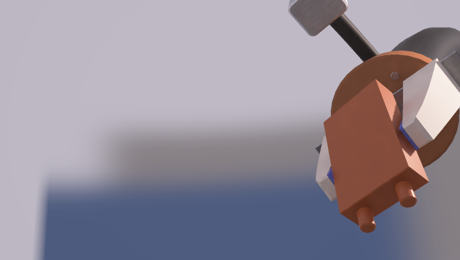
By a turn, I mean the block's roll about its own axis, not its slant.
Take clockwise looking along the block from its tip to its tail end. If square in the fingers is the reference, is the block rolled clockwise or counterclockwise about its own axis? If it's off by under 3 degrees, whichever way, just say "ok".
counterclockwise

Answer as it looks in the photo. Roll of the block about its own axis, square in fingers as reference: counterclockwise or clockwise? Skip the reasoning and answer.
counterclockwise

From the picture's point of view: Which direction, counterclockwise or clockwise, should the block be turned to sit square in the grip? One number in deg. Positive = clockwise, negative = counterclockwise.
+6

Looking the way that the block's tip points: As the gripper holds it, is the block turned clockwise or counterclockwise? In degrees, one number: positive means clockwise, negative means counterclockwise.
+6

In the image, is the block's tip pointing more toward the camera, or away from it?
toward
